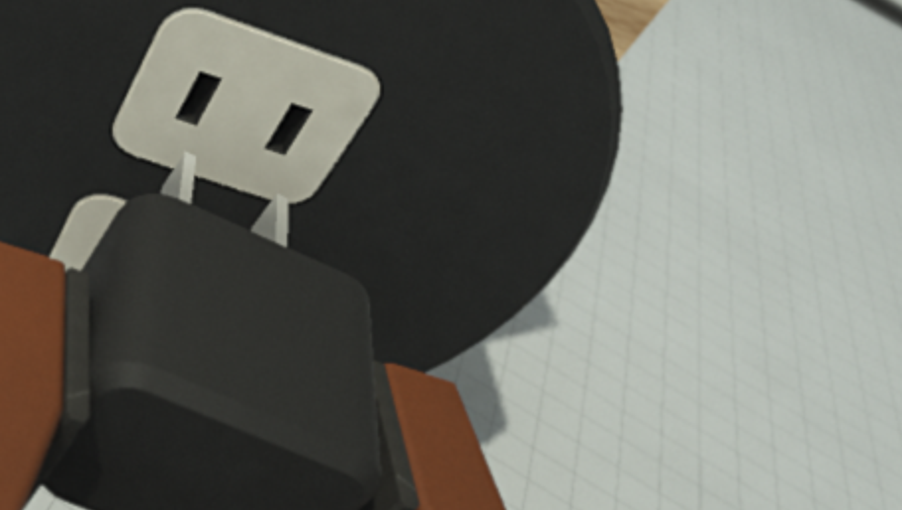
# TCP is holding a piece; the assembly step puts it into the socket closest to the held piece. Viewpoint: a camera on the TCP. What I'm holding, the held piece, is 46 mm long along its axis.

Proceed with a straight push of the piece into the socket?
No. Swing the piece's rear end 5° right and 3° to the far side, pivoting on its tip. Turn it 4° counterclockwise, as seen from its rear end. Shift the piece 3.1 mm right and 4.0 mm to the near side. Then slide it straight in.
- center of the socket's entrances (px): (243, 114)
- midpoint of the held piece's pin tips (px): (224, 191)
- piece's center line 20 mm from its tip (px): (215, 300)
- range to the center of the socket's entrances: 14.5 cm
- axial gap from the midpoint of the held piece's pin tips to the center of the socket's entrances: 10.2 mm
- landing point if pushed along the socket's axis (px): (221, 141)
